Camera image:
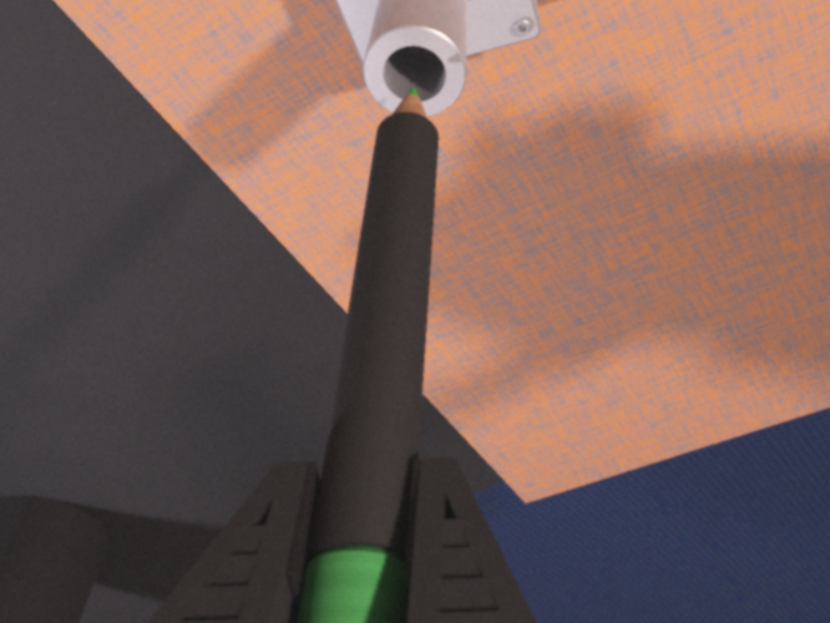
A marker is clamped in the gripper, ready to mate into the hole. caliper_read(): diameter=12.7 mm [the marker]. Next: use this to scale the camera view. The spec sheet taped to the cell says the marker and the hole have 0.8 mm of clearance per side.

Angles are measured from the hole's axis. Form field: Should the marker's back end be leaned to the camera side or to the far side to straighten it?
The back end should be leaned 6° to the camera side.
